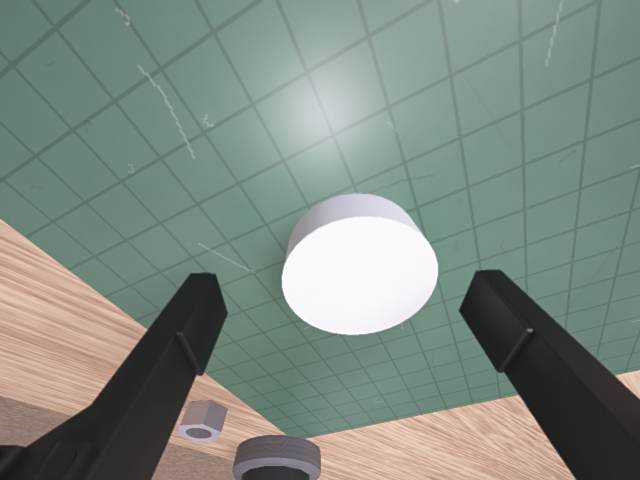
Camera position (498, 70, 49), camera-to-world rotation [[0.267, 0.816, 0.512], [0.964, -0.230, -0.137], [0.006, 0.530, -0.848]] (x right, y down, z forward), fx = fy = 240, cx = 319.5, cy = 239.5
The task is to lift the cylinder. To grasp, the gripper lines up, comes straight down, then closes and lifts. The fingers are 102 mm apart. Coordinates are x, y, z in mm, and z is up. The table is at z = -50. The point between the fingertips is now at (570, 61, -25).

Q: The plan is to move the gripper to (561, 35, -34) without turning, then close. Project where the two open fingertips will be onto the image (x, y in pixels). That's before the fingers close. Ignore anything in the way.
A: (167, 275) and (396, 273)

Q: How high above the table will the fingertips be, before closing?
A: 16 mm

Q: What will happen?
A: A finger hits the cylinder on the way in.
